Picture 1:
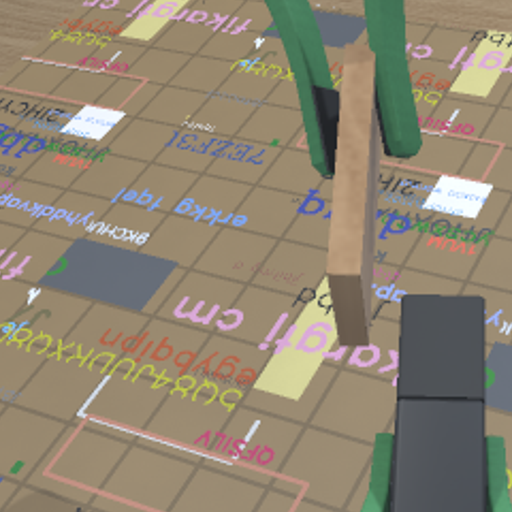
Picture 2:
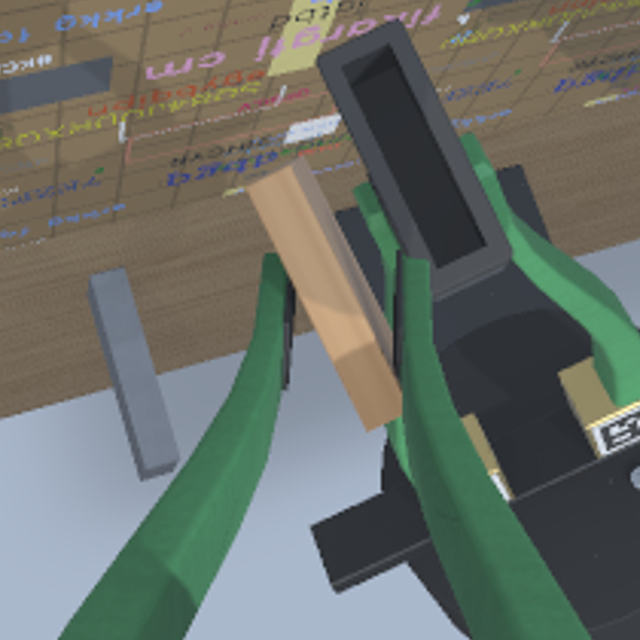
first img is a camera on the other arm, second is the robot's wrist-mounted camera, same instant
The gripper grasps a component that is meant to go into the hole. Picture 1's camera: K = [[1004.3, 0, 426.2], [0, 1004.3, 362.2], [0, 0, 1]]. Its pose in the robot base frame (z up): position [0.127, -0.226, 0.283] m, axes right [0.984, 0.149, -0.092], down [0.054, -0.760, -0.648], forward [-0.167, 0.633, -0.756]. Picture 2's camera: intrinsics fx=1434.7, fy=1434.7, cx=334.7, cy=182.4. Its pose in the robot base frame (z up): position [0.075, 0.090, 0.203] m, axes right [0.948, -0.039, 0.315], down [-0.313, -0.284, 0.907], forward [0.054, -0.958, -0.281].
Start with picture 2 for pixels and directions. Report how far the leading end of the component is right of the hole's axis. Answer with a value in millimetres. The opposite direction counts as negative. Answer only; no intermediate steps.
-11.3
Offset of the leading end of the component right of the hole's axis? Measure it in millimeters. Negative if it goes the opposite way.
-11.3
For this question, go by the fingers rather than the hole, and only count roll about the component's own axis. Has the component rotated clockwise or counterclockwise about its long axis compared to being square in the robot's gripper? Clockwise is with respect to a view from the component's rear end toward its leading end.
Counterclockwise
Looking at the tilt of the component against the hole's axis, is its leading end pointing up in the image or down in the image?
Up
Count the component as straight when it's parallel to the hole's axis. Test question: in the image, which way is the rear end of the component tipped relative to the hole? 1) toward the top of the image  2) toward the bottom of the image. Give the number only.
2
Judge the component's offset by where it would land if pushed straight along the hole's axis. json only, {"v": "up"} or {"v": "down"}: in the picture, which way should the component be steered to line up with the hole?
{"v": "up"}
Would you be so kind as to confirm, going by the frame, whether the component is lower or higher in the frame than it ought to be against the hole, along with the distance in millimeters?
Lower, 15.1 mm
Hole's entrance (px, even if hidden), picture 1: (441, 354)
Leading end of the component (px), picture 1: (349, 313)
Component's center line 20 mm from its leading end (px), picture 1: (356, 215)
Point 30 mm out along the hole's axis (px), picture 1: (445, 226)
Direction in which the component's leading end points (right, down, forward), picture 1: [-0.04, 0.93, -0.37]
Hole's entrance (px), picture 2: (413, 155)
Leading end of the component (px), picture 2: (333, 258)
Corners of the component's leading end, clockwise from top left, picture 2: (268, 172), (303, 154), (398, 345), (363, 362)
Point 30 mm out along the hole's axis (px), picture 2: (405, 126)
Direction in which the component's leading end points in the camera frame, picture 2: [0.01, -0.04, 1.00]
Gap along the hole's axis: 2.6 mm
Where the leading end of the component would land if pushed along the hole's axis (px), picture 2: (335, 259)
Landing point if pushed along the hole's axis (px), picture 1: (348, 326)
